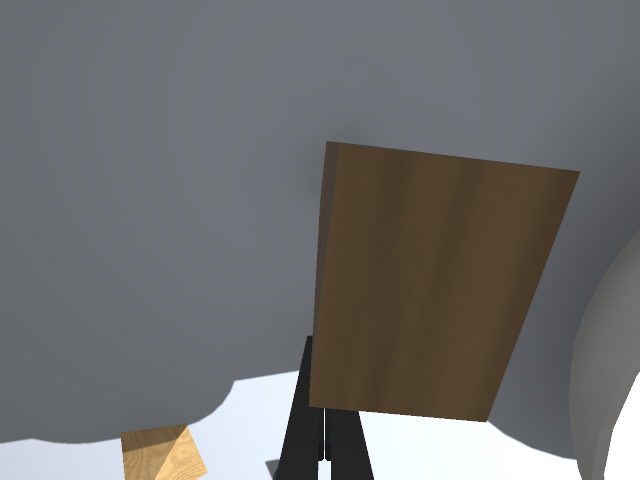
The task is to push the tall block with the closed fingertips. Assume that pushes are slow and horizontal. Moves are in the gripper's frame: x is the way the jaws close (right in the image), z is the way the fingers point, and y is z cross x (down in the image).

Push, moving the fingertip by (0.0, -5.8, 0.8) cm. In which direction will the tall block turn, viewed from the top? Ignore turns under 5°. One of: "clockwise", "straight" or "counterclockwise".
clockwise

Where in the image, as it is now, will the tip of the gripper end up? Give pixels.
(323, 197)

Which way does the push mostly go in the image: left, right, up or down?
up

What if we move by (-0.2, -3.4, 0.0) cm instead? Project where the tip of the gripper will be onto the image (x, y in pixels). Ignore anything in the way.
(318, 271)

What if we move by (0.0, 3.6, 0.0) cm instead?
(324, 402)
